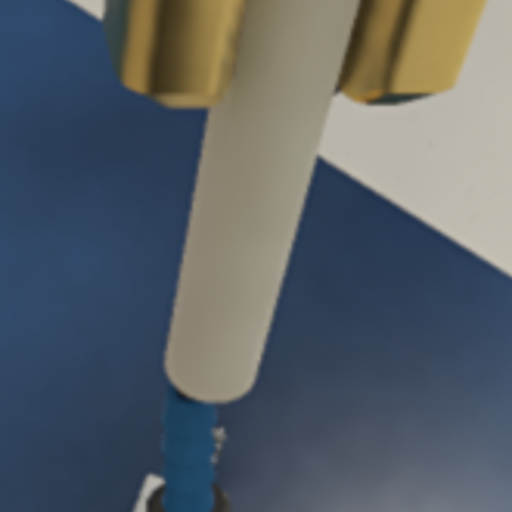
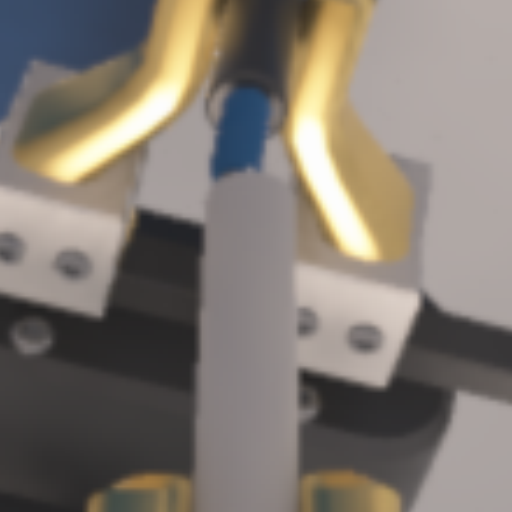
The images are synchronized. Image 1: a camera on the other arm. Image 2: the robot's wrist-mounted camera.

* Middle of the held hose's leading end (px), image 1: [210, 368]
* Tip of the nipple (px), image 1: [189, 390]
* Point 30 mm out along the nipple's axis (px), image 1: [191, 63]
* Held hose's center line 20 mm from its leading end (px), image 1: [249, 196]
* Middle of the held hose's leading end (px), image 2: [250, 199]
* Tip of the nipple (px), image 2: [233, 182]
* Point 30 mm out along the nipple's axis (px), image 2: [194, 395]
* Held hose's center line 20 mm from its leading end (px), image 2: [248, 382]
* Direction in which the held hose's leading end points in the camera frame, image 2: [-0.03, -0.69, 0.73]
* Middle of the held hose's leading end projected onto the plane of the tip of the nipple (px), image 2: [253, 185]
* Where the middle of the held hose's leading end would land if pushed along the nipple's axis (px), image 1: [209, 389]
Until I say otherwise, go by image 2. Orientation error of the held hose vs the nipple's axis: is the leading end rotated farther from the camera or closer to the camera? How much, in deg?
14.3 deg closer
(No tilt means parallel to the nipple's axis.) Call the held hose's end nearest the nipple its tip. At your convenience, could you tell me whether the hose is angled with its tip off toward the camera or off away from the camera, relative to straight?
Toward
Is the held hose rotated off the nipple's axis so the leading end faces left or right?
Left
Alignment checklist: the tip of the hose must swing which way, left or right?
right
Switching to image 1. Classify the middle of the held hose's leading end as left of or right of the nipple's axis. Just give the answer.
Right
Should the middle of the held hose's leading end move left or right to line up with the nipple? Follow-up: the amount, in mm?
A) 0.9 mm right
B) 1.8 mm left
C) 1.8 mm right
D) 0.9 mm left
B
